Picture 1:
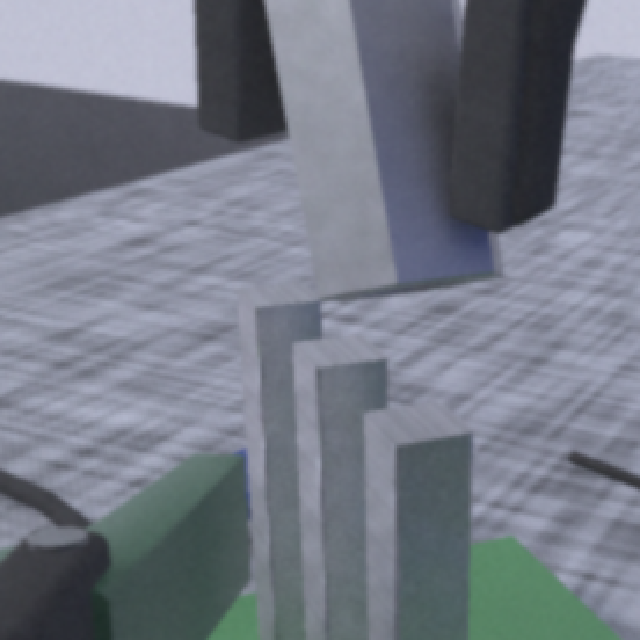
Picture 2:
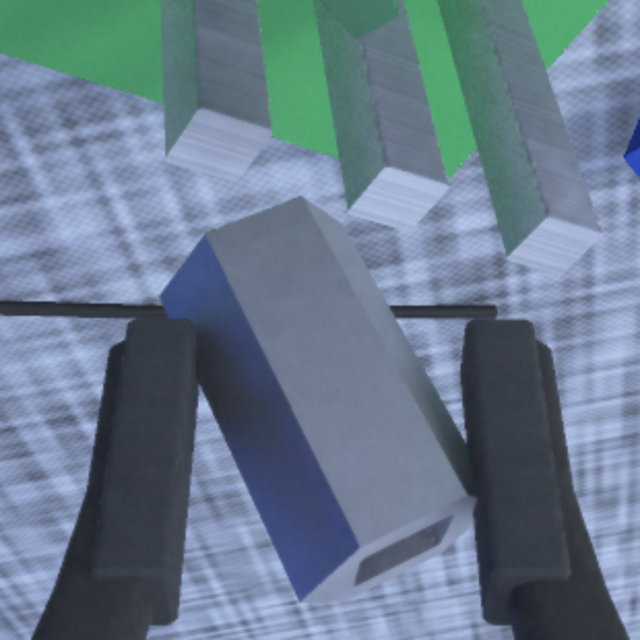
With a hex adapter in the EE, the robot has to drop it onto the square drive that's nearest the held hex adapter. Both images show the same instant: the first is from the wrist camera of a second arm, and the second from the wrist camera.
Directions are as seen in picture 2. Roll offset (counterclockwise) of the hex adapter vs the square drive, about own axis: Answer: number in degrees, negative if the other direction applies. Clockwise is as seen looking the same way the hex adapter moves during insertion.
29
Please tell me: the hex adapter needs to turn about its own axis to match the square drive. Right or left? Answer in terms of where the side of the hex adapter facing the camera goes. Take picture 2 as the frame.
Right
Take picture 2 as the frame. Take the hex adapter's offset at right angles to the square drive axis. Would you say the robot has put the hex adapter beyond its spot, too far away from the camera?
Yes
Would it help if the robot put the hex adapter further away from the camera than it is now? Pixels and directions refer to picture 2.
No
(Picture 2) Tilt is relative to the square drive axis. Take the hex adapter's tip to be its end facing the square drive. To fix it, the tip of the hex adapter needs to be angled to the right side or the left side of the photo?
It needs to be angled to the right side.
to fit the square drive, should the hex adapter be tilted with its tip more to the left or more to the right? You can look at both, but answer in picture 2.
right
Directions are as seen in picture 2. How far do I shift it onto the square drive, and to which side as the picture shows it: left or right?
3 mm to the left
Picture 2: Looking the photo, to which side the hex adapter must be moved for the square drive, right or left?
Left
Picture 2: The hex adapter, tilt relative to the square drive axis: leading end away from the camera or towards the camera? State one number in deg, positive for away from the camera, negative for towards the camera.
-11
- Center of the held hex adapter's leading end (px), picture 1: (415, 288)
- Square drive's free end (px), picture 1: (418, 422)
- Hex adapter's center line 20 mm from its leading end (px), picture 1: (383, 102)
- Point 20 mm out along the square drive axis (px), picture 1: (419, 246)
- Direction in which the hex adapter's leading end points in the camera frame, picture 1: [0.15, 0.98, 0.12]
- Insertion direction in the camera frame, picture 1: [-0.06, 0.90, 0.43]
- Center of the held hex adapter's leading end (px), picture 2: (251, 256)
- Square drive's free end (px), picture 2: (218, 146)
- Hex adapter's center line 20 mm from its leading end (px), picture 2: (333, 416)
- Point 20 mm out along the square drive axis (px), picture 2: (229, 286)
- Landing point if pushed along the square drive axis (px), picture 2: (242, 160)
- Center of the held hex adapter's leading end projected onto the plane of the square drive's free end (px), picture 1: (415, 408)
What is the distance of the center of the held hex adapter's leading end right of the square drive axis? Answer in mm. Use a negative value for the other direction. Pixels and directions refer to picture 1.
0
